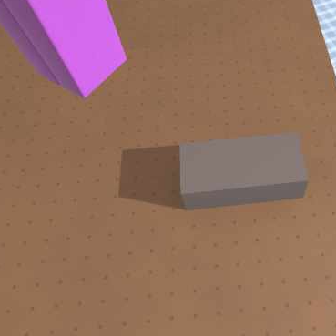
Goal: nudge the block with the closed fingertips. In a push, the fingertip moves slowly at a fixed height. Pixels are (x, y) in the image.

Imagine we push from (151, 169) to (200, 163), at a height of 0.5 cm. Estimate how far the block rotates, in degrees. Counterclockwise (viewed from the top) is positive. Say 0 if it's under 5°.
-13
